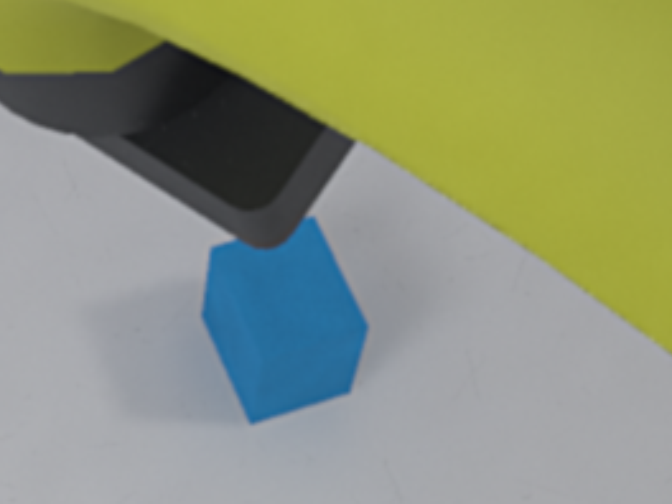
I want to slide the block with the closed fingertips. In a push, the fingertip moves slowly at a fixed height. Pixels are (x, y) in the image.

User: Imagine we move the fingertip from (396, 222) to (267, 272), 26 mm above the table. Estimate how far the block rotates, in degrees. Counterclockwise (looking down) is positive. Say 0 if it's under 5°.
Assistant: 44
